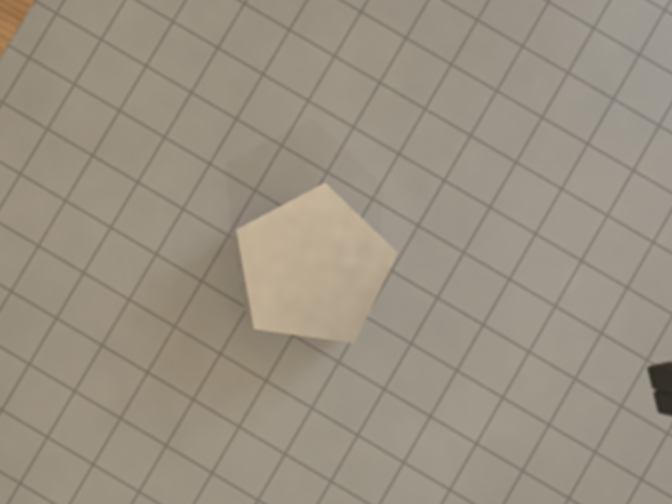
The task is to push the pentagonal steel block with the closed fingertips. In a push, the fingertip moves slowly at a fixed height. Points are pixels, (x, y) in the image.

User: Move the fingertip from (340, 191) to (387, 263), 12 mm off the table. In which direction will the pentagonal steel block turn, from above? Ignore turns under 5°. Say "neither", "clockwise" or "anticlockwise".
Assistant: clockwise
